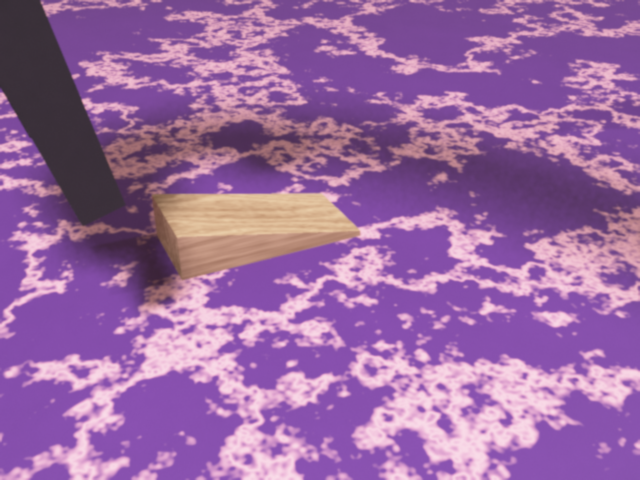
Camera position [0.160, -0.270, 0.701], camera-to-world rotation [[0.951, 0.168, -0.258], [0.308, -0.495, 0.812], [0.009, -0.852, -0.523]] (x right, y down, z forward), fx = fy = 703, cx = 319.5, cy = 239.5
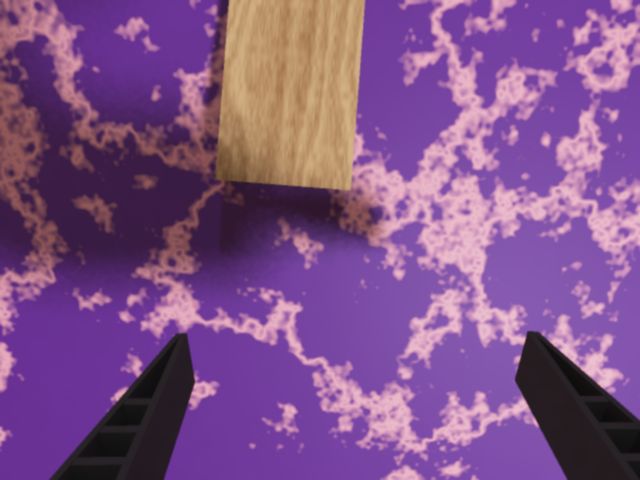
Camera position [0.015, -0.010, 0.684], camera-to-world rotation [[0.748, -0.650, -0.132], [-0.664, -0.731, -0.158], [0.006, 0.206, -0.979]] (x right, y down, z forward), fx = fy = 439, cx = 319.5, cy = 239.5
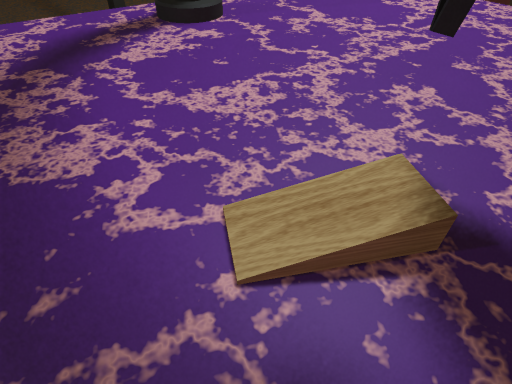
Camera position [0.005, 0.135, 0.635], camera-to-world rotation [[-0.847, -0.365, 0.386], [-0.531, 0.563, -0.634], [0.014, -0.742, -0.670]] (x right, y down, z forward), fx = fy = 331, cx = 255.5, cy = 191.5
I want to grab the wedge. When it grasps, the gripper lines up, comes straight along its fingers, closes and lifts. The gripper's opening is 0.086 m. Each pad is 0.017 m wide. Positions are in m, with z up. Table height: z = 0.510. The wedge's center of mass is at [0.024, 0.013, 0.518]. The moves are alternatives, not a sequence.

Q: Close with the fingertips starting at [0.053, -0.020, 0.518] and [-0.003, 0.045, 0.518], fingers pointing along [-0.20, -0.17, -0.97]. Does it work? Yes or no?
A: Yes

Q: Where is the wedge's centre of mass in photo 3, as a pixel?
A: [350, 214]

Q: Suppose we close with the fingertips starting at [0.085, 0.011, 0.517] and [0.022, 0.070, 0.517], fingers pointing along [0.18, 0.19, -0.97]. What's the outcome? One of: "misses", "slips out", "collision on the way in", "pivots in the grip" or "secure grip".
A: secure grip

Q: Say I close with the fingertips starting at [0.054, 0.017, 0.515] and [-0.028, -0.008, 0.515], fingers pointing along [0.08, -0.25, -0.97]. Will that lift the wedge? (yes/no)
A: no
